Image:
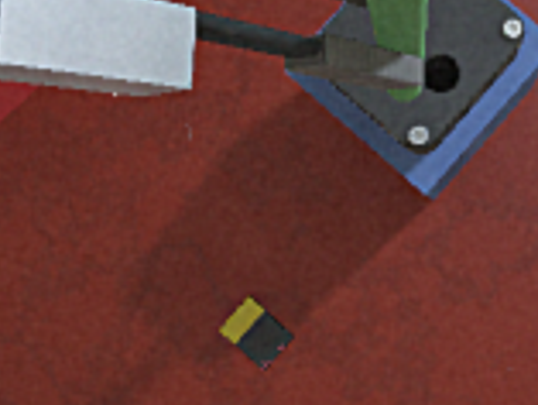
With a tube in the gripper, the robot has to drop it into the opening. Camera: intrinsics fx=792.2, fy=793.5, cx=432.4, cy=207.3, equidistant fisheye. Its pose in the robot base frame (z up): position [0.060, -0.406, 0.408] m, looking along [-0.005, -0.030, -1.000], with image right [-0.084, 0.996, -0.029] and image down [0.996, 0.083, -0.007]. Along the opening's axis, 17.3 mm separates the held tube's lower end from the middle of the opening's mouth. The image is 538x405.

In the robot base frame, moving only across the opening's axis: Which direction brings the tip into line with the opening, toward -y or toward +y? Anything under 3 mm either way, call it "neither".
+y
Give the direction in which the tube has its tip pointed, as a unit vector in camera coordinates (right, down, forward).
[-0.02, 0.01, 1.00]
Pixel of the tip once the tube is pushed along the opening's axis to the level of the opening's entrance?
(407, 91)
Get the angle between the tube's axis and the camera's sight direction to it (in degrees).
10
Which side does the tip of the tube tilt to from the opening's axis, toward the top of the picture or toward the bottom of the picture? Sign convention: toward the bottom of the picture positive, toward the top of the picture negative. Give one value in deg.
0
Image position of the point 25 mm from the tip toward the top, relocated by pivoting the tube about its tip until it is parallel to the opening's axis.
(398, 69)
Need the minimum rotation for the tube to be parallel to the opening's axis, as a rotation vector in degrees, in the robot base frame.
[3, 1, 0]
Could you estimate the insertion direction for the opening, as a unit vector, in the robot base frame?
[0.00, 0.00, -1.00]
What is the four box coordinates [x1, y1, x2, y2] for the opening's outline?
[420, 54, 459, 92]
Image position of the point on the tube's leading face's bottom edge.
(403, 101)
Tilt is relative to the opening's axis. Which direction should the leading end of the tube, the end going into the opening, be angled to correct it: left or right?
right
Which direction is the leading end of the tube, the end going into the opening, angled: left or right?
left
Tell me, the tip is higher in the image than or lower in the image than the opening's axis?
Lower
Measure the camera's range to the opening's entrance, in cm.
26.8 cm
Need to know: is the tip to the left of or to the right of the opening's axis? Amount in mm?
11 mm left
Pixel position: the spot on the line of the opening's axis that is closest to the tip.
(439, 64)
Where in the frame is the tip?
(403, 83)
